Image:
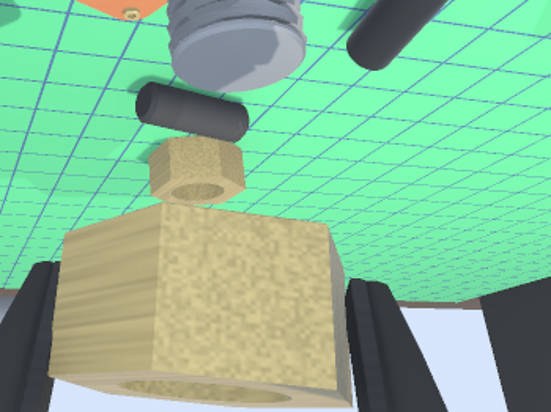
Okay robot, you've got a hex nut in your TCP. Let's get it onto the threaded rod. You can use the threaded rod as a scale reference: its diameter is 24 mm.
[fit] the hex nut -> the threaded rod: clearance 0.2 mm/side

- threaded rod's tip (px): x=238, y=63
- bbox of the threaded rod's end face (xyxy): [175, 28, 302, 92]
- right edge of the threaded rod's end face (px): x=302, y=56
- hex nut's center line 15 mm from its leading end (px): x=204, y=351
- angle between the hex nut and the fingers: 21°
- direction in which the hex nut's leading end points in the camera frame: [0.08, -0.88, 0.47]
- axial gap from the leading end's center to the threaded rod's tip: 3.17 cm
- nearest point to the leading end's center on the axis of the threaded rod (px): x=259, y=243
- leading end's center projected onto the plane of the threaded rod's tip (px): x=193, y=71
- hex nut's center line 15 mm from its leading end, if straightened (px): x=215, y=352
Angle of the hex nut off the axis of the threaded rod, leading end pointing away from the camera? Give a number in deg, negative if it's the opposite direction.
+2
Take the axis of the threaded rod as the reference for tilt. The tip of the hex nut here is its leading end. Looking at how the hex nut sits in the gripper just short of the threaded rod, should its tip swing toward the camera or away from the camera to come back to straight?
Its tip should swing 2° toward the camera.
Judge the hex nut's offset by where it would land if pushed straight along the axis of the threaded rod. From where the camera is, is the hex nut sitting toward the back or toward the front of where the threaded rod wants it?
back
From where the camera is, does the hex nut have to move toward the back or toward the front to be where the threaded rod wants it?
front
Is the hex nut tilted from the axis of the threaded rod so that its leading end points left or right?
right
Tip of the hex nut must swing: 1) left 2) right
1
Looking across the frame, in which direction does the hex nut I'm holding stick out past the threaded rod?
To the left.
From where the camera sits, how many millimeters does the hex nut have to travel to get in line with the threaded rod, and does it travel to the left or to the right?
7.9 mm, to the right
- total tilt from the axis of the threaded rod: 6°
